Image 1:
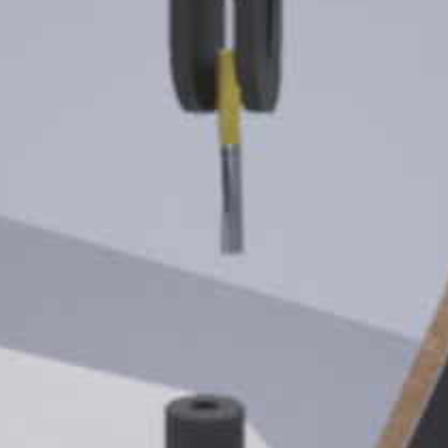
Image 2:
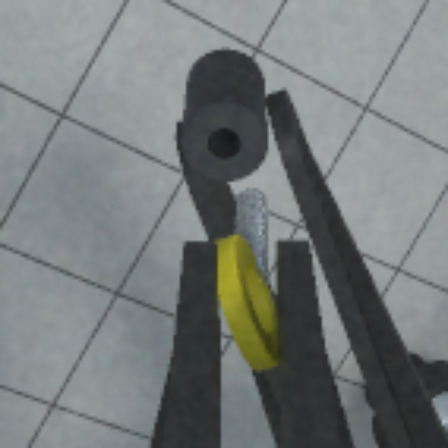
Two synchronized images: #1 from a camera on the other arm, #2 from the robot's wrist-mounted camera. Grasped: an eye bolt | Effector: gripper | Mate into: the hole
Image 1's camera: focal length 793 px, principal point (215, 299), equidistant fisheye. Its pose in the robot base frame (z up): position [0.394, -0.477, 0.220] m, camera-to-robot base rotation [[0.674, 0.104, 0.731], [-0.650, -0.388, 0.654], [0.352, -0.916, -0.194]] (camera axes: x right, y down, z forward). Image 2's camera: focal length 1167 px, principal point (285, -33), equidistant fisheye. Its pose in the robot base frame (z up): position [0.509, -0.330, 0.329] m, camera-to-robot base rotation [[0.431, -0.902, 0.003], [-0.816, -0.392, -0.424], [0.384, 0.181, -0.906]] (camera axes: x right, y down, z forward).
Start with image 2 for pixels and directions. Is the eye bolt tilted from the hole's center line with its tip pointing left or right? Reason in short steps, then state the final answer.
Tip at (251, 201)
30 mm back along its center line: (247, 337)
If it were straight, that would be at (256, 334)
The difference has a component of 8.6 px left
At about 9.99 px/mm, that's 8.6 / 9.99 = 0.9 mm
Its tail end leans asin(0.9 / 30) = 2° that way, so its tip points right
Answer: right
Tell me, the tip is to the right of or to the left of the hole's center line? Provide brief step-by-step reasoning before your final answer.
Tip at (251, 201), hole at (224, 143)
Gap along the axis ≈ 23.3 mm
Pushed straight in, it lands at (249, 127)
Its miss has a component of 25.2 px right
Scale that way ≈ 7.04 px/mm
Offset = 25.2 / 7.04 = 3.6 mm
Answer: right
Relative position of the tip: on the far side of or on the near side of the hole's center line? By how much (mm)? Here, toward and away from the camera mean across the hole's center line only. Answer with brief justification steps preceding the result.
Image 2: tip at (251, 201), hole at (224, 143)
Image 1: tip at (232, 253), hole at (204, 405)
Let g be the gap along the axis, d the offset away from image 2's camera, and s the offset to the right in image 2
s ≈ 3.6 mm
In image 2 it looks 7.1 mm out along the axis: 0.41 g + 0.91 d - 0.02 s = 7.1
In image 1 it looks 22.6 mm out along the axis: 0.95 g - 0.29 d - 0.09 s = 22.6
Solving: g = 23.3 mm, d = -2.6 mm
Answer: 2.6 mm to the near side
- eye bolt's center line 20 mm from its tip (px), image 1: (228, 119)
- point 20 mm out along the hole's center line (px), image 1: (204, 276)
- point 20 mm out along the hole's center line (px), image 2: (223, 207)
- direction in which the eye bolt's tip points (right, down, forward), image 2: [-0.01, -0.28, 0.96]
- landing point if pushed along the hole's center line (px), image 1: (231, 402)
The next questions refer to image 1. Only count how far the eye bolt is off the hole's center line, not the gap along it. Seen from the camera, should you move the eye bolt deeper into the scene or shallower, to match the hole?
Shallower
